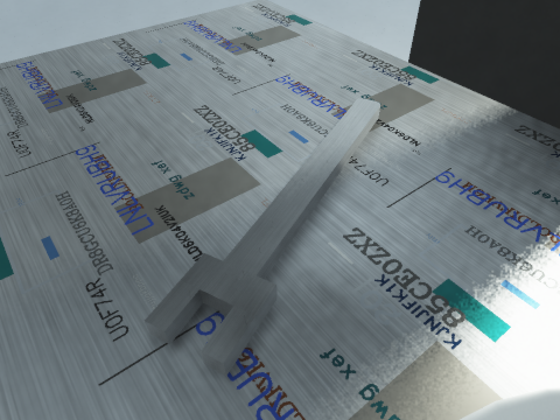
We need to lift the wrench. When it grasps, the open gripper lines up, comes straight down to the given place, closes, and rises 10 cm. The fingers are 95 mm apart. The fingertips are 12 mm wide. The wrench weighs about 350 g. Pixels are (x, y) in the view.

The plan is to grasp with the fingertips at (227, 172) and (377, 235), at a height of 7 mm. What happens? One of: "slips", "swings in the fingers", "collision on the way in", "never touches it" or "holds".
holds
